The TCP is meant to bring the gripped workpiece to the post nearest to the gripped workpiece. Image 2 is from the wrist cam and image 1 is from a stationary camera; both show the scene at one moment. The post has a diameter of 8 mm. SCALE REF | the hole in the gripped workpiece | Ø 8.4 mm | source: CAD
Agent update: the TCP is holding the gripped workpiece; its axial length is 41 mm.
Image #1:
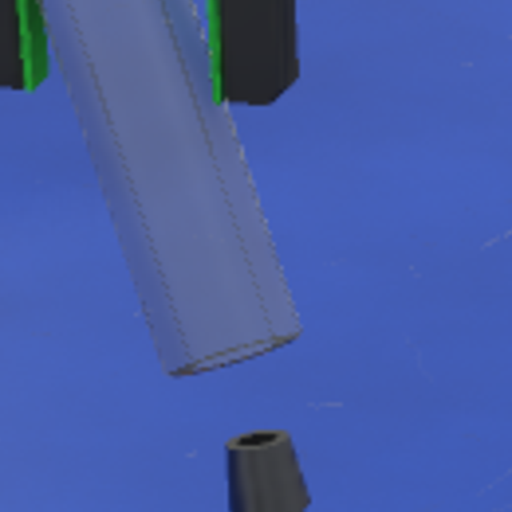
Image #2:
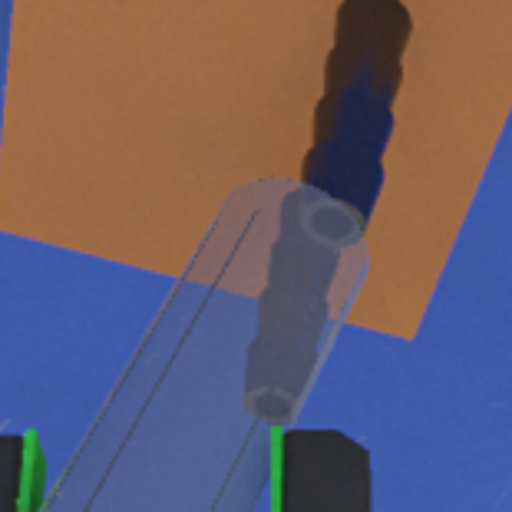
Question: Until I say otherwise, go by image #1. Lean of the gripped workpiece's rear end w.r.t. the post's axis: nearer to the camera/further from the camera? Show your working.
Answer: If it were straight, the gripped workpiece would be seen about 75° from end-on
It's seen about 84° from end-on
Its rear end leans 84 - 75 = 9° further from the camera, so its leading end points nearer to the camera
=> further

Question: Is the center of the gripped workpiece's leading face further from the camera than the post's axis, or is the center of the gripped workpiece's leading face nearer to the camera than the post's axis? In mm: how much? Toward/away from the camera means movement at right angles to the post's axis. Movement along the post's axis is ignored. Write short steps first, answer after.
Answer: Image #1: leading end at [234, 355], post at [257, 439]
Image #2: leading end at [293, 241], post at [332, 223]
Let g be the gap along the axis, d the offset away from image #1's camera, and s the offset to the right in image #1
s ≈ -0.6 mm
In image #1 it looks 8.4 mm out along the axis: 0.96 g + 0.28 d = 8.4
In image #2 it looks 2.2 mm out along the axis: 0.72 g - 0.62 d - 0.33 s = 2.2
Solving: g = 7.2 mm, d = 5.2 mm
=> 5.2 mm further

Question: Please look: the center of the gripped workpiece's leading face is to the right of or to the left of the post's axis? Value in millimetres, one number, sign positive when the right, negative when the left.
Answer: -0.6

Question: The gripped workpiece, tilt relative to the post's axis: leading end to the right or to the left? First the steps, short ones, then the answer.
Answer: Leading end at [234, 355]
30 mm back along its center line: [133, 55]
If it were straight, that would be at [174, 52]
The difference has a component of 41.2 px to the left
At about 10.7 px/mm, that's 41.2 / 10.7 = 3.9 mm
Its rear end leans asin(3.9 / 30) = 7° that way, so its leading end points to the right
=> right
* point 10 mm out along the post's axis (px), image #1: [238, 340]
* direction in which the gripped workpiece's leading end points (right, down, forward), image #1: [0.28, 0.92, 0.26]
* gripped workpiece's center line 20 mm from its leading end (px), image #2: [211, 395]
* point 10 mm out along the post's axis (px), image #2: [316, 303]
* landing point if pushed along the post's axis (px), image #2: [306, 183]
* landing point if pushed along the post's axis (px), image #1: [248, 426]

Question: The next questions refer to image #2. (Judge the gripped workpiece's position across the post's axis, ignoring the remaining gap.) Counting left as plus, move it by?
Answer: -3.0 mm

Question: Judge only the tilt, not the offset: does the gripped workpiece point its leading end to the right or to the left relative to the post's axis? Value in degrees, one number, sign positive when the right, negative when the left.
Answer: 11

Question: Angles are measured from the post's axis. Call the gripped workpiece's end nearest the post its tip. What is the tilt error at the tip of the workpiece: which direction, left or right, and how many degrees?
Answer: Right, 11°
